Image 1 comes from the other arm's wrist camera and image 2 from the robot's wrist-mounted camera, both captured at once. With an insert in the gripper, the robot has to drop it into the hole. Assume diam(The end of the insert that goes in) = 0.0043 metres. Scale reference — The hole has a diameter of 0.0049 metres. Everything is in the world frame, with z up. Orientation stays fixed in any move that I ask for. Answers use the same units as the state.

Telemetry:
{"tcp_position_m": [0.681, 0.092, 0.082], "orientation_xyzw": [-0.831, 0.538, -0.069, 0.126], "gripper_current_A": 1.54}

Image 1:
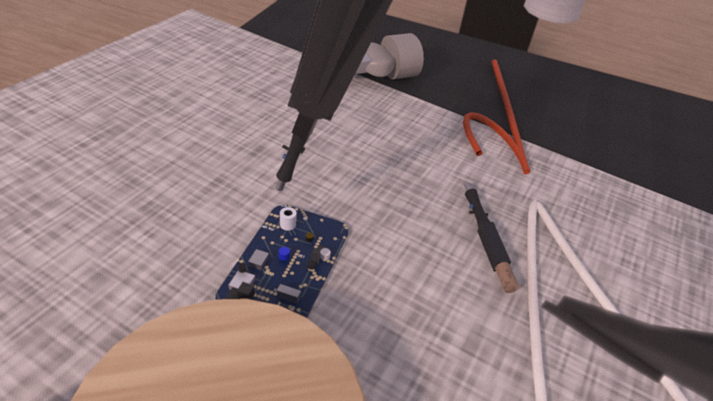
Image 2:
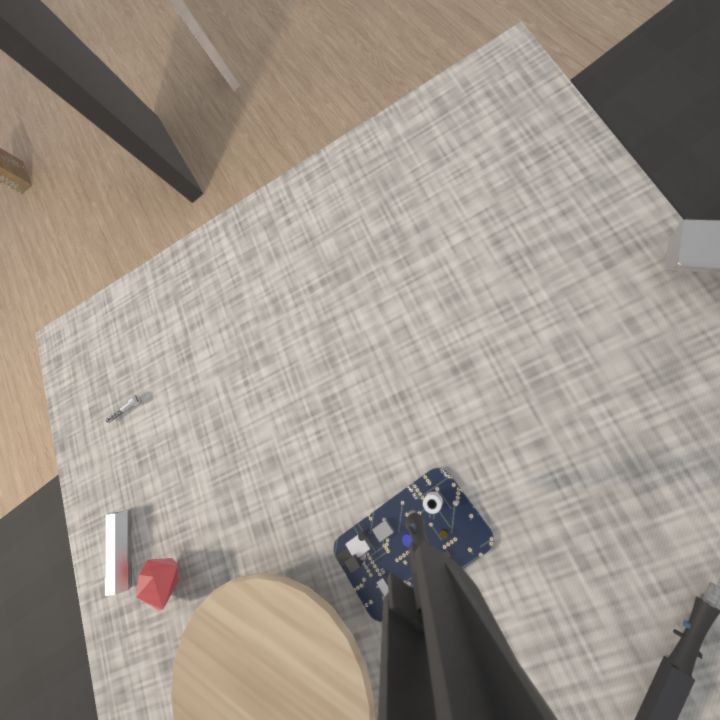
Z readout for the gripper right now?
0.082 m
